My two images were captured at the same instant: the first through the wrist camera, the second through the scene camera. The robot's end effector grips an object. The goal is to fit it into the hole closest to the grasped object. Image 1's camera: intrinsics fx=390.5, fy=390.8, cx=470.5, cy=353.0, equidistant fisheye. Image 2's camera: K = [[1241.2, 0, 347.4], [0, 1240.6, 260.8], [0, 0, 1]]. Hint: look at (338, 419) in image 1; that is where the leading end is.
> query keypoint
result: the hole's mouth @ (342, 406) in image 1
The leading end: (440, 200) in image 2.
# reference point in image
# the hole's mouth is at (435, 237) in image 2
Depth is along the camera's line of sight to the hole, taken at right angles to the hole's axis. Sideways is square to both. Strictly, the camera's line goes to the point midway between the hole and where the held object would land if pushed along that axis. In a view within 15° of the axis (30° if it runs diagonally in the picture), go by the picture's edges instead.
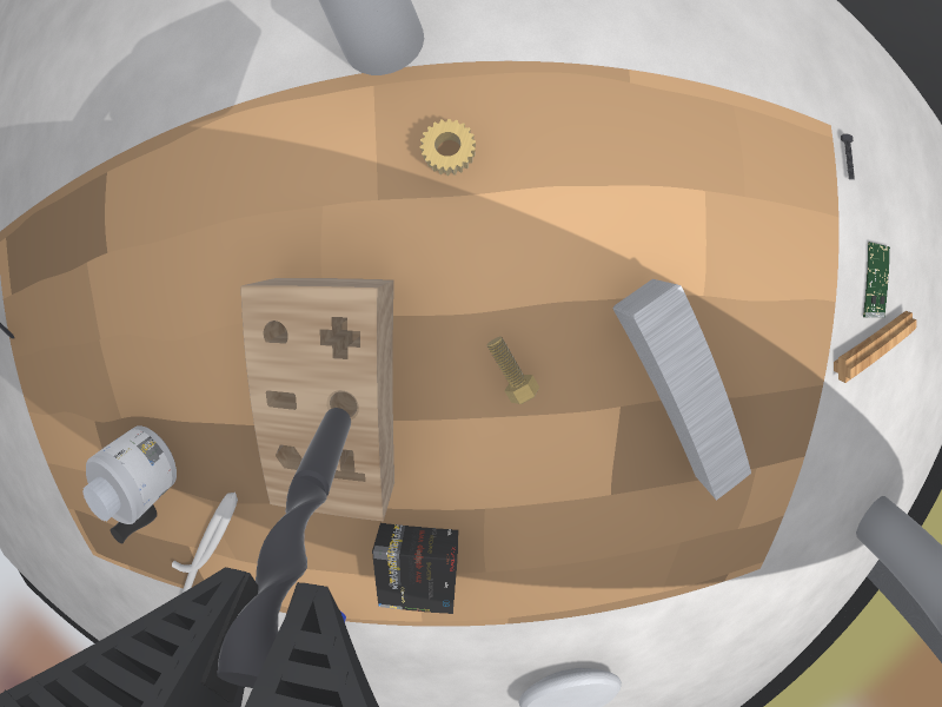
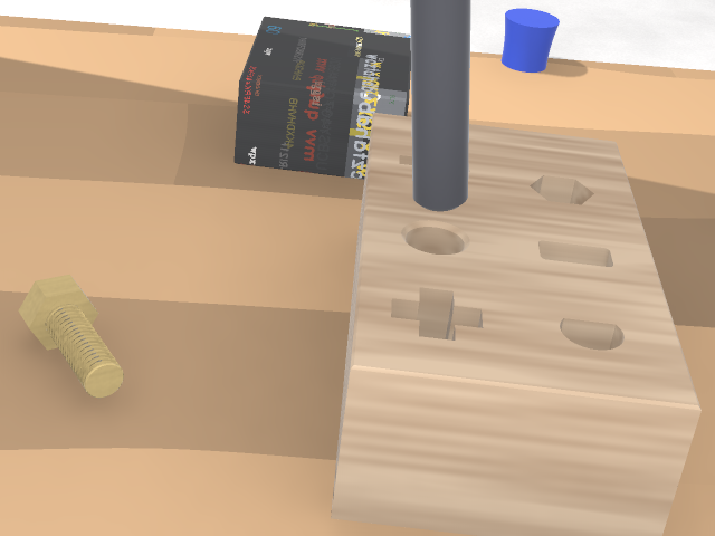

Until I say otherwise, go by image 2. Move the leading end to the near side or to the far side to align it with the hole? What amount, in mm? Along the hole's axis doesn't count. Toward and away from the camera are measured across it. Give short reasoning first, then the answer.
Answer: Image 2: leading end at (440, 200), hole at (435, 237)
Image 1: leading end at (338, 419), hole at (342, 406)
Let g be the gap along the axis, d the offset away from image 2's camera, and s the offset to the right in image 2
s ≈ -0.2 mm
In image 2 it looks 7.1 mm out along the axis: 0.88 g + 0.48 d = 7.1
In image 1 it looks 1.7 mm across the axis (right is positive): 0.52 d - 0.85 s = 1.7
Solving: g = 6.5 mm, d = 2.9 mm
Final answer: Near side, 2.9 mm

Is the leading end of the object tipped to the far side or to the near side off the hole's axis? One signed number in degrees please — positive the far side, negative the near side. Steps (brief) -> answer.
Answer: If it were straight, the object would be seen about 63° from end-on
It's seen about 60° from end-on
Its tail end leans 63 - 60 = 3° to the near side, so its leading end points to the far side
Final answer: +3

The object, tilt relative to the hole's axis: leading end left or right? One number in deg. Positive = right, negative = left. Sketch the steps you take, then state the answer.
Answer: Leading end at (440, 200)
30 mm back along its center line: (440, 54)
If it were straight, that would be at (464, 52)
The difference has a component of 23.1 px left
At about 5.61 px/mm, that's 23.1 / 5.61 = 4.1 mm
Its tail end leans asin(4.1 / 30) = 8° that way, so its leading end points right
Final answer: +8
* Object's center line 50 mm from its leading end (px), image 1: (308, 492)
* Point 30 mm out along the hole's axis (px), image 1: (315, 442)
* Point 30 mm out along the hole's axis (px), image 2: (459, 92)
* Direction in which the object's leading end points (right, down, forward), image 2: [0.04, 0.84, 0.54]
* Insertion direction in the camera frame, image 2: [-0.11, 0.86, 0.51]
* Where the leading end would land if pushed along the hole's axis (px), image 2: (435, 230)
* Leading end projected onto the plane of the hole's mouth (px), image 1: (343, 412)

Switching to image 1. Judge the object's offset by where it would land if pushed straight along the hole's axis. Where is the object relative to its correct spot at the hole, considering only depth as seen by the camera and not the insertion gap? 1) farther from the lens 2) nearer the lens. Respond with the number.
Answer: 1

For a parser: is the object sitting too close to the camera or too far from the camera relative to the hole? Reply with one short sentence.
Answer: It is too far from the camera.

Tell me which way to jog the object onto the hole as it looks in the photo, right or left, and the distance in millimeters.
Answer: Left, 1.6 millimeters

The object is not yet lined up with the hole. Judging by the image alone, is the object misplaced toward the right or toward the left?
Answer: Toward the right
